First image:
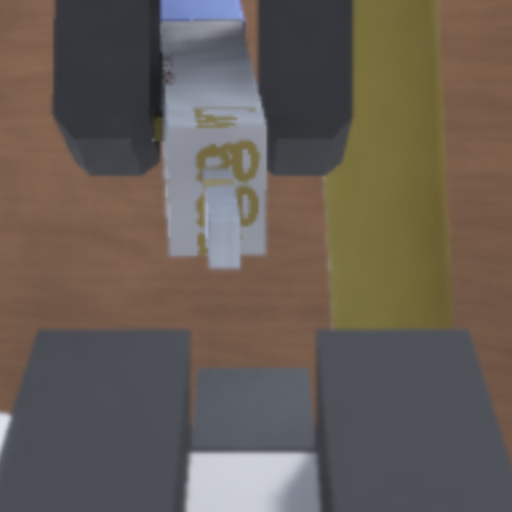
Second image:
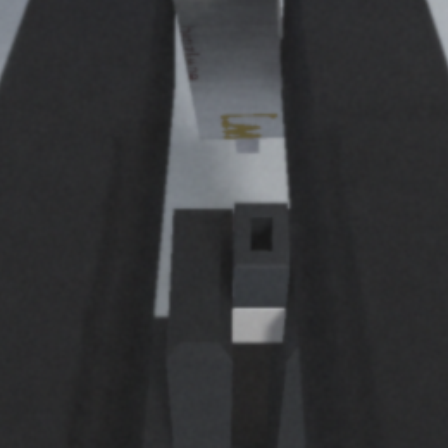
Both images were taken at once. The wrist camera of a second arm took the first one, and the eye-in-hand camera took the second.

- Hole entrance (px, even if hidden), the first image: (253, 429)
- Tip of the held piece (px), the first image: (224, 244)
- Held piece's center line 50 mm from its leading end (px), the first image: (198, 54)
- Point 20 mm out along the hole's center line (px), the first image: (253, 316)
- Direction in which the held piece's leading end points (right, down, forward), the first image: [0.07, 0.39, -0.92]
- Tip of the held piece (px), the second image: (248, 135)
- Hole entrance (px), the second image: (261, 233)
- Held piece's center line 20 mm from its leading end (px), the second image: (236, 38)
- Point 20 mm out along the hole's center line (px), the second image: (266, 151)
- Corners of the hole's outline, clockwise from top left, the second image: (250, 216), (271, 216), (272, 250), (250, 250)
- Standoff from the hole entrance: 28 mm
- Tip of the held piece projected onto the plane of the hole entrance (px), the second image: (243, 255)
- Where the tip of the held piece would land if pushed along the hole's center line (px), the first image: (218, 388)

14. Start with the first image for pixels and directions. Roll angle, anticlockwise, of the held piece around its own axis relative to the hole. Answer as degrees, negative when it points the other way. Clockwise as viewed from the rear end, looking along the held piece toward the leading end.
0.1

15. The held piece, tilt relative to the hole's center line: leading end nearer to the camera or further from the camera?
Further

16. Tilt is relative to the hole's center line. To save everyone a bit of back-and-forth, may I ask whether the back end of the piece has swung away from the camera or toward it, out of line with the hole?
Toward

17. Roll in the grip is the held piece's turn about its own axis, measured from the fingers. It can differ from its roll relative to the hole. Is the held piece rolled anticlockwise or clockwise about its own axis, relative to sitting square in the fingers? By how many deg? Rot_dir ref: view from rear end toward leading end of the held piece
Anticlockwise, 0.2 degrees

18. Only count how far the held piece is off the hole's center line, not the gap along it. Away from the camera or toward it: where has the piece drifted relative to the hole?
Toward it

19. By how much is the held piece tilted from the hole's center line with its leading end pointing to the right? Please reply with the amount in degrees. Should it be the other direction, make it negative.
4.0

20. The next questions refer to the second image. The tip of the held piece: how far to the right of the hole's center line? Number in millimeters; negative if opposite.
-2

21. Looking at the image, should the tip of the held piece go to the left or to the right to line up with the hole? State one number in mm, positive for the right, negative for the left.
2

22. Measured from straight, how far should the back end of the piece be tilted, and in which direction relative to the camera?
4.7°, away from the camera

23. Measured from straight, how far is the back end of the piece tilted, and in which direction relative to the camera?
4.7°, toward the camera
